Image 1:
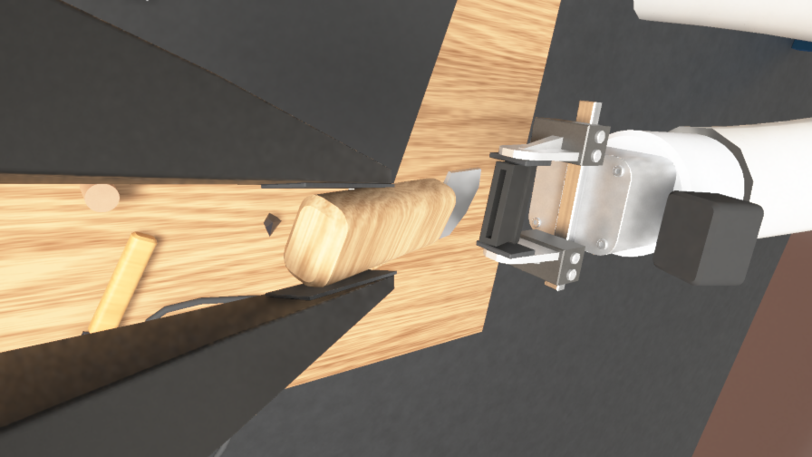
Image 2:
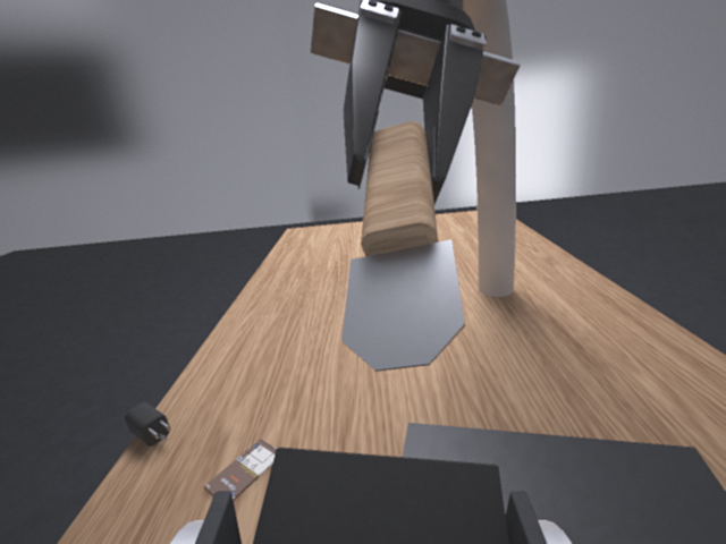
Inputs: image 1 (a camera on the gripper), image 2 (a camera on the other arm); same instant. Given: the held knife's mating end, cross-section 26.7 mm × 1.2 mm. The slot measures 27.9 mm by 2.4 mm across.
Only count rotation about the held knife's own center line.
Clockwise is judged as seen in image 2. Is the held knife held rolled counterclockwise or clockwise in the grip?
counterclockwise

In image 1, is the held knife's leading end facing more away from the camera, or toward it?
away

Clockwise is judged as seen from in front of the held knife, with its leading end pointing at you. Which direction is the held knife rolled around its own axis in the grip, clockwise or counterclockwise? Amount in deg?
counterclockwise, 30°
